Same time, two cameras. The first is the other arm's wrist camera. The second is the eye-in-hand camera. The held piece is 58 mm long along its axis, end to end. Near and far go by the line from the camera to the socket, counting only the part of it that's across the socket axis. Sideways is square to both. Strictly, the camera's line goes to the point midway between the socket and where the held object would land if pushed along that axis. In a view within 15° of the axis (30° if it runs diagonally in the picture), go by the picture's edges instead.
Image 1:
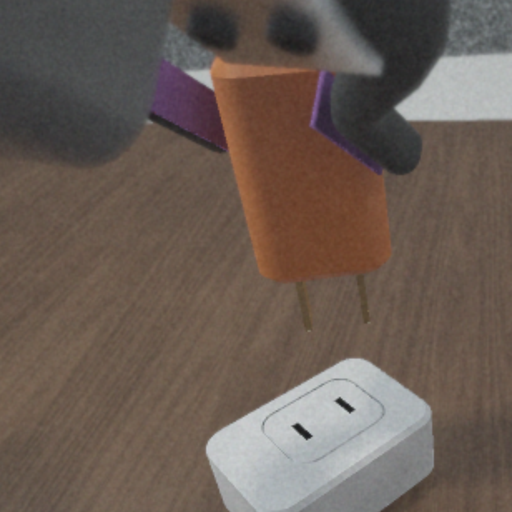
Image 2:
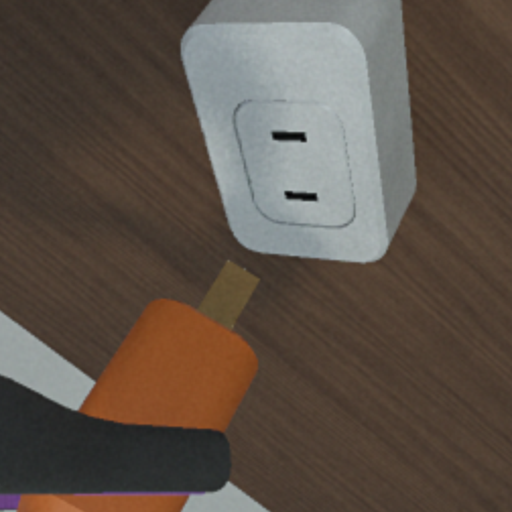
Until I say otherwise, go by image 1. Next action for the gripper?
Roll the held piece 34° counterclockwise, as seen from its back end. Shift the held piece 7.0 mm left and 1.0 mm closer to the camera. Then push it straight in.
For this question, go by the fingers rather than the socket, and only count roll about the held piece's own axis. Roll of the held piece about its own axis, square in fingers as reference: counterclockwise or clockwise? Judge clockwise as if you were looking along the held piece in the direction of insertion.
counterclockwise
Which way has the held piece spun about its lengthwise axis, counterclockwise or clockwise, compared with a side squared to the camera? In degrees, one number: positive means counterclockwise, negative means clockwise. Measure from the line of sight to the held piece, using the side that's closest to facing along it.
-3
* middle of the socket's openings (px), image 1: (323, 417)
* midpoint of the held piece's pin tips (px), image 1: (337, 320)
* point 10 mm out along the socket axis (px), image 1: (317, 387)
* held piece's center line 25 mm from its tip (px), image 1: (320, 219)
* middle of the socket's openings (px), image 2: (295, 167)
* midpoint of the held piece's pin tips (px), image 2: (232, 292)
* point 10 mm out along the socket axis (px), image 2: (274, 201)
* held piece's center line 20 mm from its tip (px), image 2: (183, 373)
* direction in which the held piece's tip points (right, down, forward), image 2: [0.39, -0.77, 0.50]
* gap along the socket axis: 27.2 mm
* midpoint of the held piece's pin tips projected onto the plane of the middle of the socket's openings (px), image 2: (289, 196)
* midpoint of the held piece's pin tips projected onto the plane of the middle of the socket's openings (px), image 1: (351, 409)
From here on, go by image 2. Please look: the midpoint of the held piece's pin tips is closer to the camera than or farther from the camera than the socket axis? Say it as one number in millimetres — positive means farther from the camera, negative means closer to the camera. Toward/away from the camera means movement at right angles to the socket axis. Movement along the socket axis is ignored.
6.9
